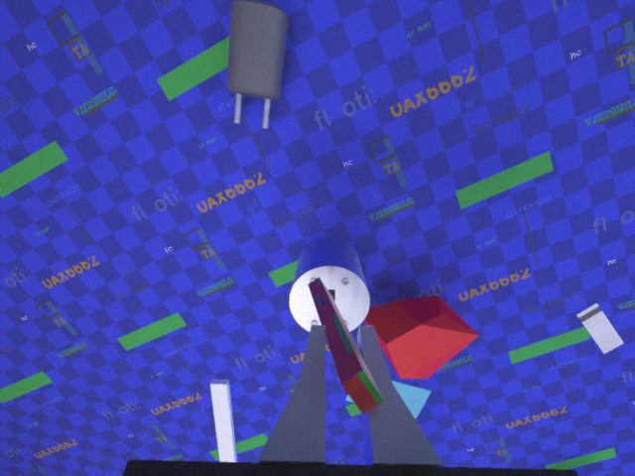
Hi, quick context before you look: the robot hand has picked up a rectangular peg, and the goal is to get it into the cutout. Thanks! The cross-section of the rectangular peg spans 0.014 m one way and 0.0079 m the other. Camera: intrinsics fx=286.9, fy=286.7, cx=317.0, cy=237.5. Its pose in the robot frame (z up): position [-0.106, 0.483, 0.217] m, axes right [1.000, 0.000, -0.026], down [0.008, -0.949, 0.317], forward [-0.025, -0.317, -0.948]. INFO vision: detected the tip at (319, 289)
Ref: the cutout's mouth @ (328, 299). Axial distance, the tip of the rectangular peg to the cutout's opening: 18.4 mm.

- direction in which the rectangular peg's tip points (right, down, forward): [-0.16, -0.22, 0.96]
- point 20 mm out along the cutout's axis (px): (328, 317)
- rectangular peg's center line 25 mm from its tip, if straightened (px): (318, 315)
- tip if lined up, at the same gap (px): (328, 315)
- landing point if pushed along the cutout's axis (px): (320, 275)

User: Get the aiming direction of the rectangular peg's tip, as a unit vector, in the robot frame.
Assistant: [-0.18, -0.10, -0.98]

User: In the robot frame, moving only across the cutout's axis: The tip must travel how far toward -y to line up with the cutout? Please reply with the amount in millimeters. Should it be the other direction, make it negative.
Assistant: +16.9

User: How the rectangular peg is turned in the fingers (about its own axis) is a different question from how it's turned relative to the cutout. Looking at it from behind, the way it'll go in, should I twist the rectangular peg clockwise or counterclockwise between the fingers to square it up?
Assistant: clockwise

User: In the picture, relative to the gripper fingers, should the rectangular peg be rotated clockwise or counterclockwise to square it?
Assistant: It should be rotated clockwise.

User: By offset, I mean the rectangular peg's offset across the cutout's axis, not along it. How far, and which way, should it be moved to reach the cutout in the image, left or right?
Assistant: 5.4 mm right

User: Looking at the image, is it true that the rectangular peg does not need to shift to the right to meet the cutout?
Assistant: No

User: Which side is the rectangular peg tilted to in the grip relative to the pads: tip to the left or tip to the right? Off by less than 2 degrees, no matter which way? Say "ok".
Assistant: left

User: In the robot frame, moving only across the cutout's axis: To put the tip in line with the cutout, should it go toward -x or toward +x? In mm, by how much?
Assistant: +x, 5.4 mm

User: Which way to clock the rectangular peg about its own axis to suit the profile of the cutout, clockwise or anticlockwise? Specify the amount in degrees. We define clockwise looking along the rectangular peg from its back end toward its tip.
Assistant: clockwise, 31 degrees

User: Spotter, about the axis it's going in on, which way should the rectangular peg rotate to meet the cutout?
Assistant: Clockwise

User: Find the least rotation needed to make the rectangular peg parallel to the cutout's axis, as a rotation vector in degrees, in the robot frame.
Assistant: [6, -11, 0]

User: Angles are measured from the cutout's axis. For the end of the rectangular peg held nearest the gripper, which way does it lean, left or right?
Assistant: right

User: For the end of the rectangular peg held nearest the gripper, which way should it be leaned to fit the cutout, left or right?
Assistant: left

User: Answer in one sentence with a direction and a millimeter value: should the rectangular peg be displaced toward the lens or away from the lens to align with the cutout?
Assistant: It should be displaced 16.9 mm away from the lens.

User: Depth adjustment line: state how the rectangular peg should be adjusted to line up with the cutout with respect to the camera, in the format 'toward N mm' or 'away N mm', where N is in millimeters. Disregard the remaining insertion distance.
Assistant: away 16.9 mm

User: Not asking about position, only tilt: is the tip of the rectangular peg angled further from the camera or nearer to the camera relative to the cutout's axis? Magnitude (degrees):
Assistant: further, 6 degrees

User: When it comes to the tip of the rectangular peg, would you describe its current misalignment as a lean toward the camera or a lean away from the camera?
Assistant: Away

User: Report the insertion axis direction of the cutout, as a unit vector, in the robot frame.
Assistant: [0.00, 0.00, -1.00]
